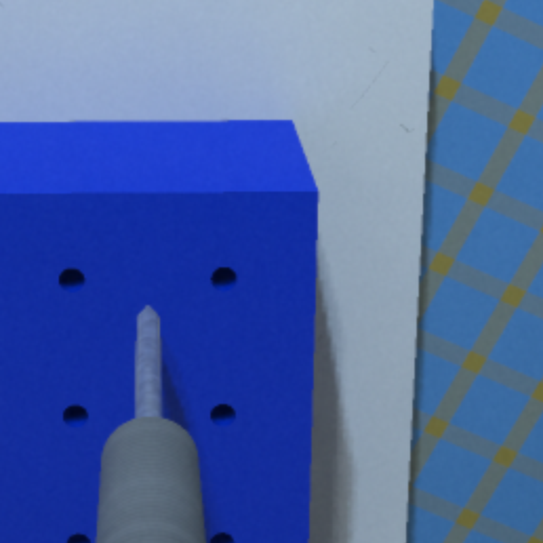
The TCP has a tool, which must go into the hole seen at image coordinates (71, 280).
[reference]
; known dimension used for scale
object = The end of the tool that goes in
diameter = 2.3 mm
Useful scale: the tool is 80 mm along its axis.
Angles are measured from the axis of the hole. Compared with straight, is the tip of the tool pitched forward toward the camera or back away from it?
The tip is pitched back away from the camera.

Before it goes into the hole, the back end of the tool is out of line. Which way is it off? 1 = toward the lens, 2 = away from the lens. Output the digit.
1

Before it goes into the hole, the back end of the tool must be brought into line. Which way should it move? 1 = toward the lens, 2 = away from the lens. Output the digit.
2

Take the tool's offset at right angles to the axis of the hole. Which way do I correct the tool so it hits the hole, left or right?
left

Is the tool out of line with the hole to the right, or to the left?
right
